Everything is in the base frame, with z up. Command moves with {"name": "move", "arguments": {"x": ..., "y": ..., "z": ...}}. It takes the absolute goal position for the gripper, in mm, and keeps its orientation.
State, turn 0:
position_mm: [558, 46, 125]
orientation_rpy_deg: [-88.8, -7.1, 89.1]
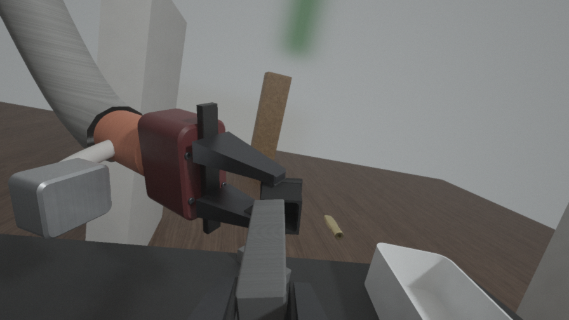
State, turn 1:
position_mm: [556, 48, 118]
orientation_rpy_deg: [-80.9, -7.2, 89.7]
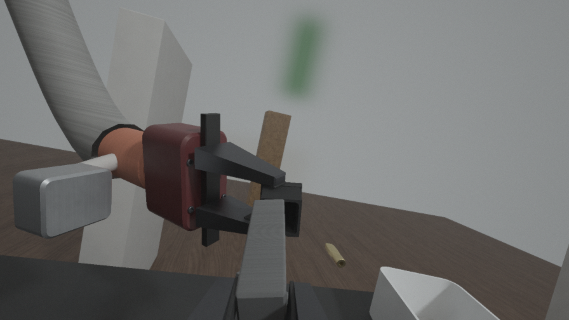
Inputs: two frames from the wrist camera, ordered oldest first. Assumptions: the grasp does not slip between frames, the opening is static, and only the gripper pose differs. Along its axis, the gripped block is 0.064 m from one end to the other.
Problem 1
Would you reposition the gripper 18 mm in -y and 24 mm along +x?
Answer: {"name": "move", "arguments": {"x": 580, "y": 30, "z": 118}}
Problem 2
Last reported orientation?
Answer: [-80.9, -7.2, 89.7]
